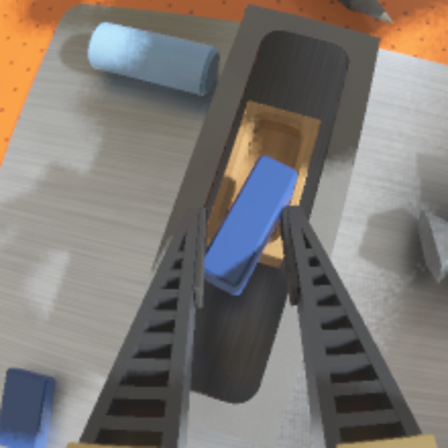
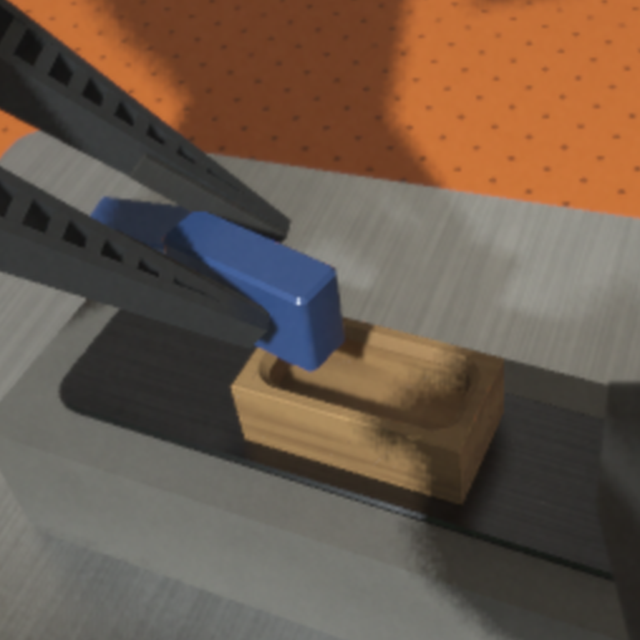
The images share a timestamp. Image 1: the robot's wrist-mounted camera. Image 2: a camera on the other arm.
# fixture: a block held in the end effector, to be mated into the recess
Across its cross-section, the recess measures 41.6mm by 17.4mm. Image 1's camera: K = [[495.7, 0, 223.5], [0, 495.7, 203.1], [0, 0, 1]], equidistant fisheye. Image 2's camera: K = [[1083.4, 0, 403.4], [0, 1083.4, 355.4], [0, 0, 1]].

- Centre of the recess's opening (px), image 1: (265, 175)
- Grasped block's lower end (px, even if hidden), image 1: (249, 236)
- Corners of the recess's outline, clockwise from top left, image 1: (257, 114), (305, 127), (273, 241), (220, 226)
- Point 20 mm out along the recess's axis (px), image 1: (267, 151)
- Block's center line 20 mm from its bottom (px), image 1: (249, 218)
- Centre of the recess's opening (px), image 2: (367, 371)
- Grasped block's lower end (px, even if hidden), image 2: (261, 324)
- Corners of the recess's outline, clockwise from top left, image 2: (296, 319), (476, 366), (446, 428), (259, 375)
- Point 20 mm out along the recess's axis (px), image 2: (358, 302)
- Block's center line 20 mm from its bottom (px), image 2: (246, 252)
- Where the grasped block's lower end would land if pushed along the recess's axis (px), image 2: (267, 349)
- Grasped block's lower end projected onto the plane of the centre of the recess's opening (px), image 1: (249, 241)
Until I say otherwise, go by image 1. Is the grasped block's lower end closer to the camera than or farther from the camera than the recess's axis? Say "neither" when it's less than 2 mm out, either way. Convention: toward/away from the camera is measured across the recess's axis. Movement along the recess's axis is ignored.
Closer
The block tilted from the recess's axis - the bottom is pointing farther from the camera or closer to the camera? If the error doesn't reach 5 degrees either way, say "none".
none
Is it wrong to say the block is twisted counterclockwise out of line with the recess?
Yes
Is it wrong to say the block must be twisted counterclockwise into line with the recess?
No
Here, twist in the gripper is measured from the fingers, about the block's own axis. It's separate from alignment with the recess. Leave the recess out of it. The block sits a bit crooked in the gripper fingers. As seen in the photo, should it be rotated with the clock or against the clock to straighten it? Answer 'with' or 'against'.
against
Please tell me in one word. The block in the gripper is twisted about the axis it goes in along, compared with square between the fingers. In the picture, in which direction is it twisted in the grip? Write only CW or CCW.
CW
